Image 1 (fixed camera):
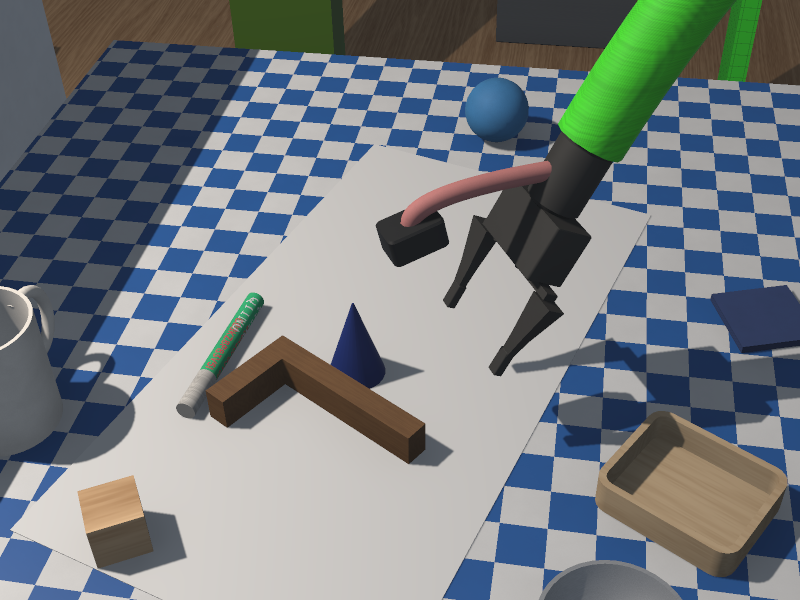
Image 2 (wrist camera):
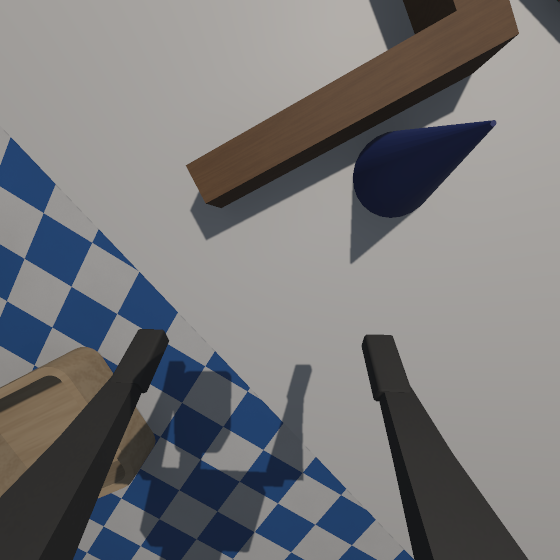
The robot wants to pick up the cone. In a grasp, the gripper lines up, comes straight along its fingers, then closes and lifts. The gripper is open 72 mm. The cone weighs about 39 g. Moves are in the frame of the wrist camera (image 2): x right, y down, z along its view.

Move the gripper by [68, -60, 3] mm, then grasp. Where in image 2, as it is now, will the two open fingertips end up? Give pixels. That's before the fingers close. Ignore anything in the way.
[348, 178] and [543, 178]

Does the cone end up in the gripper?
No.

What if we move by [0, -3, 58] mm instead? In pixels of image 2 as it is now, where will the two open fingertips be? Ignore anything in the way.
[209, 309] and [330, 311]
